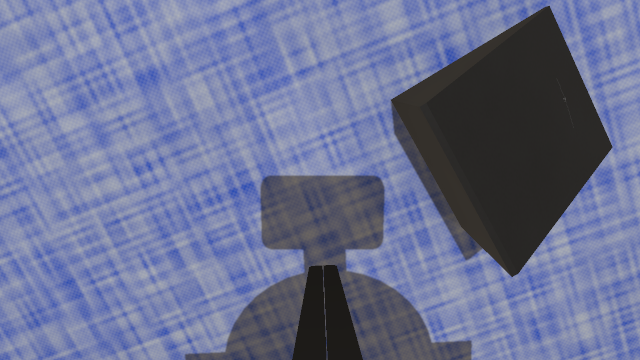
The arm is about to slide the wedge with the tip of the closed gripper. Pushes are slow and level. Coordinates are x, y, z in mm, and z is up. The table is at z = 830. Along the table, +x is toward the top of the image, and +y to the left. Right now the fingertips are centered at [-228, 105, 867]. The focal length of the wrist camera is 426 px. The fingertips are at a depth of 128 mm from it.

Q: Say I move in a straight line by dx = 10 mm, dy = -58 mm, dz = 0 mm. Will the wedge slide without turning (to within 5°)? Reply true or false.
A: false

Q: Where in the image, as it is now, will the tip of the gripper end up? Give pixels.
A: [518, 237]

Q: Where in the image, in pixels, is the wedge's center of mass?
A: [495, 141]

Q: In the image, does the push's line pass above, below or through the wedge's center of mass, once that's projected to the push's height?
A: Below it
